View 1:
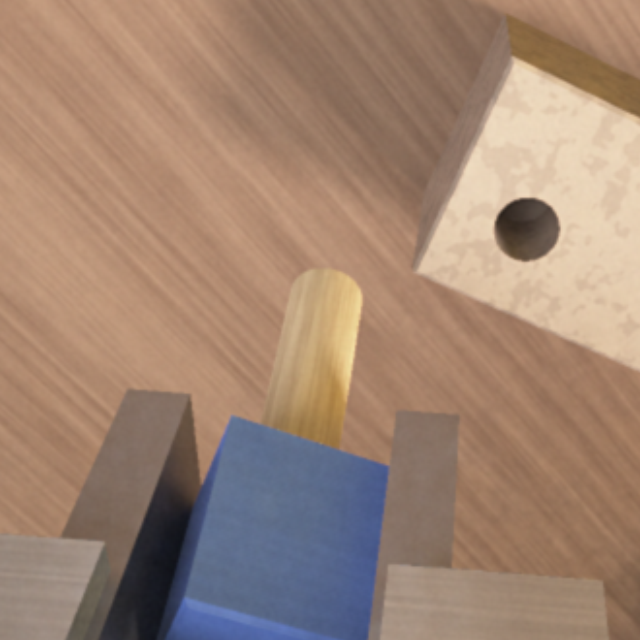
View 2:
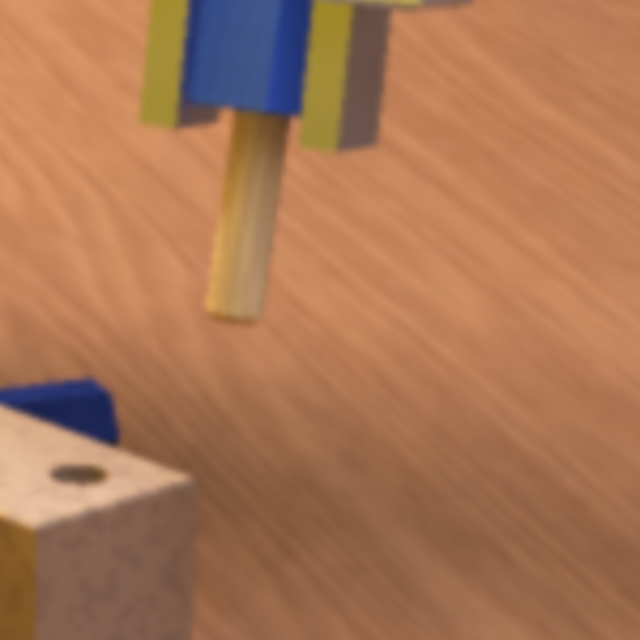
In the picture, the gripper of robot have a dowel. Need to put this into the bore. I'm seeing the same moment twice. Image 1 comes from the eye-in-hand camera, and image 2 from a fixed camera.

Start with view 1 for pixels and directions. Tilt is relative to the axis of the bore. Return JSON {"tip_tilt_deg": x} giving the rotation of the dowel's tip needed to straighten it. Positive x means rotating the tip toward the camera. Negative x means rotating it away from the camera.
{"tip_tilt_deg": -16}

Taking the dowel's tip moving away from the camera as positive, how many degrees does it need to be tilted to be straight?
16°

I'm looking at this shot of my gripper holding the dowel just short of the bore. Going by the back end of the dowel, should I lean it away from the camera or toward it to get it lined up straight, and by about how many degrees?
Toward the camera, 16°

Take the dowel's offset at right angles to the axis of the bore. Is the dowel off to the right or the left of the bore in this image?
The left

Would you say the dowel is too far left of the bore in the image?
Yes
